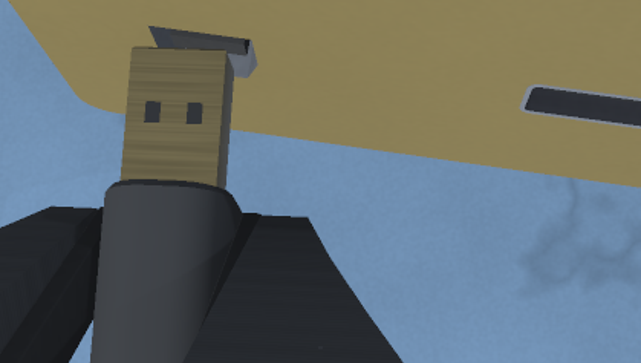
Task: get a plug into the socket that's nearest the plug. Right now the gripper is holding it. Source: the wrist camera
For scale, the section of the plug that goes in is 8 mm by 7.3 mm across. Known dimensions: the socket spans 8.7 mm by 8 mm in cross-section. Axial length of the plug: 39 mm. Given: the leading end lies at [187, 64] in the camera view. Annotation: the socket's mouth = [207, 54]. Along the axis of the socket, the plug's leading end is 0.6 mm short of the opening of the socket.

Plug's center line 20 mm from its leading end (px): [169, 290]
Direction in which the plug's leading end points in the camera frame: [0.06, -0.99, 0.12]
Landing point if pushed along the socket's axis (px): [188, 58]
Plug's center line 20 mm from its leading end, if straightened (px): [144, 286]

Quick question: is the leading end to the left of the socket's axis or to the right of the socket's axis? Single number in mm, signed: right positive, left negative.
-1.5

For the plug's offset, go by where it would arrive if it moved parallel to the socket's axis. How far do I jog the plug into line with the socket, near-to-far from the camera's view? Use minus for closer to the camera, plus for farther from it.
-1.7 mm

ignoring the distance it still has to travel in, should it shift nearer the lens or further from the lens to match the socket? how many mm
nearer the lens, 1.7 mm
